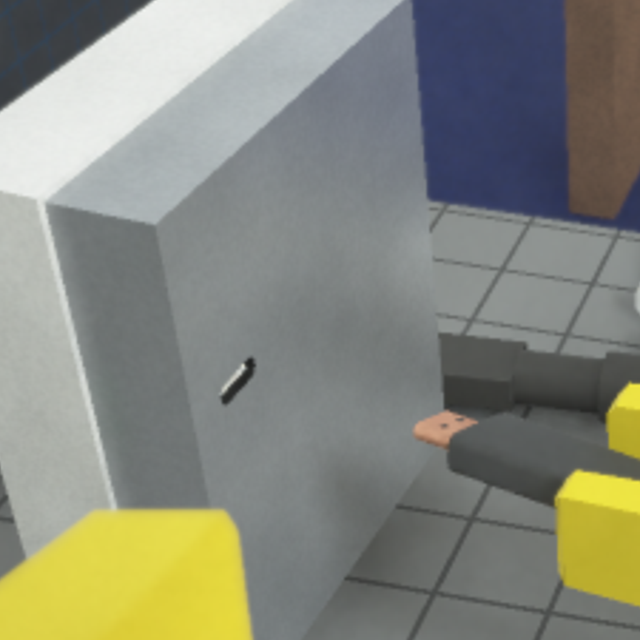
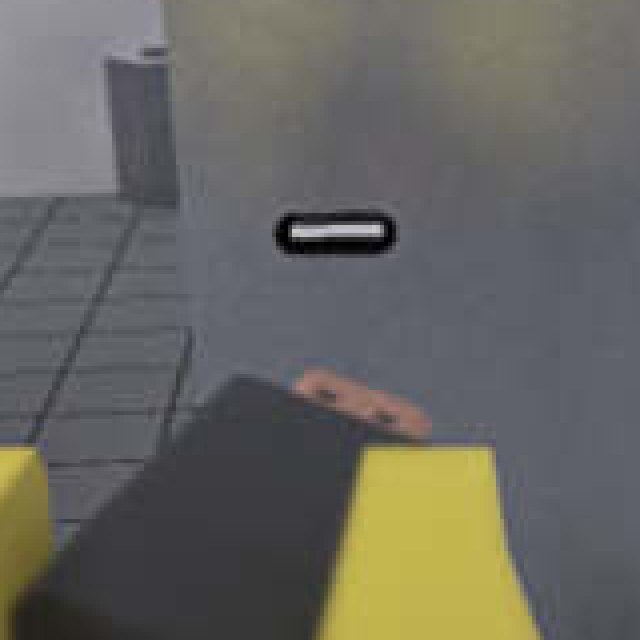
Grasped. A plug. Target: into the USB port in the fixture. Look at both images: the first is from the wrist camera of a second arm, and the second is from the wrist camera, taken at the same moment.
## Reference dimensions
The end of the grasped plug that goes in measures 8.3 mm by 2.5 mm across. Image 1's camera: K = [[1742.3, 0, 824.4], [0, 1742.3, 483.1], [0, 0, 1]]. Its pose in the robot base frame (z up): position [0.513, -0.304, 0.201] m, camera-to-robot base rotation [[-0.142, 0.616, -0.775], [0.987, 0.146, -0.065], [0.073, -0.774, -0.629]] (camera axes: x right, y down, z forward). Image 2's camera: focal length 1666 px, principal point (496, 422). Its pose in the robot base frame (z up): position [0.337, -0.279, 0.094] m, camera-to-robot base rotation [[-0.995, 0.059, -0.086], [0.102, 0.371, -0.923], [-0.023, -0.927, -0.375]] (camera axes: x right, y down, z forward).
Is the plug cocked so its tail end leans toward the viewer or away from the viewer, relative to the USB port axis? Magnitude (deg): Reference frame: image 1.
9 deg toward
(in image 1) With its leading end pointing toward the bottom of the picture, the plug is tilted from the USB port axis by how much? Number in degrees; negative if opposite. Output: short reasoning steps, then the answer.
Leading end at (430, 424)
20 mm back along its center line: (559, 469)
If it were straight, that would be at (572, 455)
The difference has a component of 16.8 px toward the bottom of the picture
At about 7.64 px/mm, that's 16.8 / 7.64 = 2.2 mm
Its tail end leans asin(2.2 / 20) = 6° that way, so its leading end points toward the top of the picture
Answer: -6
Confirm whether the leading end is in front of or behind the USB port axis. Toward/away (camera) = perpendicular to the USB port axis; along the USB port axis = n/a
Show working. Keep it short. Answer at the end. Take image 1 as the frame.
Image 1: leading end at (430, 424), USB port at (238, 380)
Image 2: leading end at (365, 405), USB port at (335, 234)
Let g be the gap along the axis, d the offset away from image 1's camera, and s the offset downward in image 1
s ≈ 0.3 mm
In image 1 it looks 24.8 mm out along the axis: 0.89 g + 0.46 d = 24.8
In image 2 it looks 4.9 mm across the axis (right is positive): 0.94 d - 0.33 s = 4.9
Solving: g = 25.1 mm, d = 5.3 mm
Answer: Behind
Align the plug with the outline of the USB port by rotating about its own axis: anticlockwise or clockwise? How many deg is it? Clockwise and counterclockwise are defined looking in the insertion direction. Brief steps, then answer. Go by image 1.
Across its leading end, its midline runs from (429, 433) to (431, 415)
Matched to the USB port, that would run from (431, 431) to (429, 416)
So it's rolled about 19° clockwise
Answer: 19 deg anticlockwise
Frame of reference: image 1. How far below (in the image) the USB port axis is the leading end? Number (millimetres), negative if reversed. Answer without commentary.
0.3
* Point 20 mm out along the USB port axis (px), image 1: (379, 411)
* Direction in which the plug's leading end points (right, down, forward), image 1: [-0.91, -0.31, 0.29]
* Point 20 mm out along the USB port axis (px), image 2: (306, 321)
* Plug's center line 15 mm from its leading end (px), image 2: (290, 508)
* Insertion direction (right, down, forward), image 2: [0.00, -0.37, 0.93]
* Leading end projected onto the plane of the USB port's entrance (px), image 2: (390, 280)
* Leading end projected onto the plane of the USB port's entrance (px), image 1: (256, 386)
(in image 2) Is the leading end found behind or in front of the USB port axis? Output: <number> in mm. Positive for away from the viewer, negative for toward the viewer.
2.3
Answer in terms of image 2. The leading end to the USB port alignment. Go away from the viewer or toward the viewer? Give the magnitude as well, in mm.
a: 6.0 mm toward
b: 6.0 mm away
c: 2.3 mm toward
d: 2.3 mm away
c
